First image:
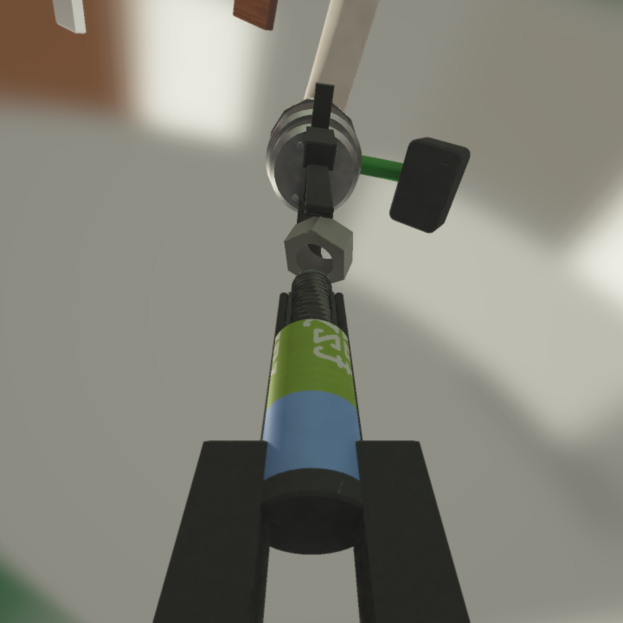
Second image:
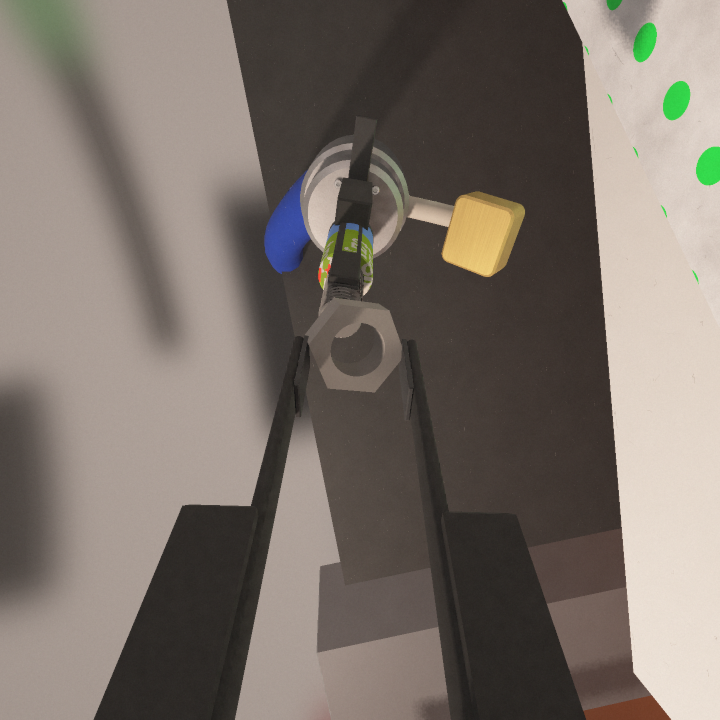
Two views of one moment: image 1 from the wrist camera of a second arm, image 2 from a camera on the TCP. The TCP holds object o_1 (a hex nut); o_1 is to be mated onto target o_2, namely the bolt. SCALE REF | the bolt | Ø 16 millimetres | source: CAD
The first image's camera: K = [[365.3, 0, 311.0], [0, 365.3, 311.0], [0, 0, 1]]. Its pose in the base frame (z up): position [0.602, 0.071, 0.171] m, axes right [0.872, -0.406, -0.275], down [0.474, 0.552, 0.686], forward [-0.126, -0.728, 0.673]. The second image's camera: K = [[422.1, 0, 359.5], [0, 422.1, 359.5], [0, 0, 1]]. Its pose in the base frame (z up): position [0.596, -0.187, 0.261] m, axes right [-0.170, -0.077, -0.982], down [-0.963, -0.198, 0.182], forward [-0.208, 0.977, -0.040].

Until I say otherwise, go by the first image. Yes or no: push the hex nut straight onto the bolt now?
No. Swing the hex nut's tail end 19° to the left and 11° further from the camera, pivoting on its leading end. Shift the hex nut 1.1 mm to the left and 4.1 mm further from the camera. Then slide it straight on.
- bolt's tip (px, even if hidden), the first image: (311,286)
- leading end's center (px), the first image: (314,261)
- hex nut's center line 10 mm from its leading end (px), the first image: (321,247)
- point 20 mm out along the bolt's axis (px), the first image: (311,262)
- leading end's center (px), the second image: (350,339)
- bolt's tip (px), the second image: (339,319)
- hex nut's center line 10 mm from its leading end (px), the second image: (355,347)
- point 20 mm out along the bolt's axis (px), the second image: (335,351)
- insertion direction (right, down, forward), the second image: [0.03, -0.57, 0.82]
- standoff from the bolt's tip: 13.4 mm
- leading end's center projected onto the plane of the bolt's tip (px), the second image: (351,319)
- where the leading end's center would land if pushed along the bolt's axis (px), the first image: (314,277)
